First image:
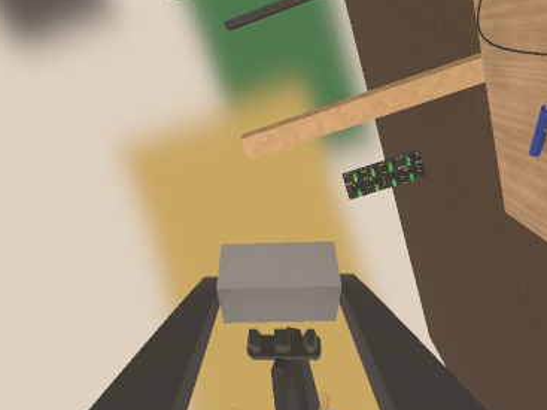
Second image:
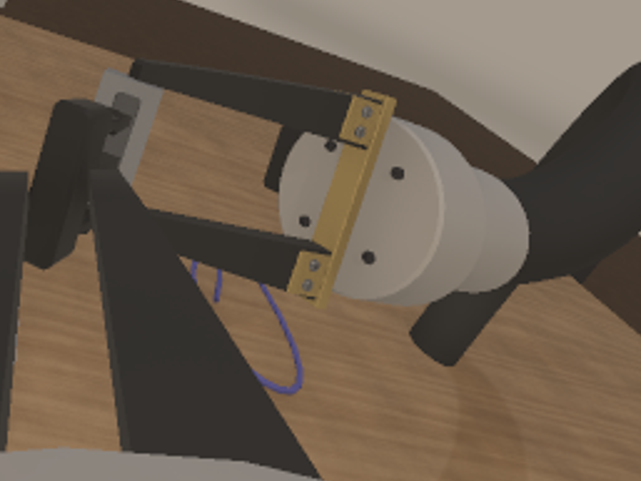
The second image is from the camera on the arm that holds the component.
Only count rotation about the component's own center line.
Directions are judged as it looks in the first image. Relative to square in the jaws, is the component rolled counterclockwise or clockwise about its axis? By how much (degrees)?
Counterclockwise, 19°

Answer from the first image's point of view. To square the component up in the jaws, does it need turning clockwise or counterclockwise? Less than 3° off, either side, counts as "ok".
Clockwise
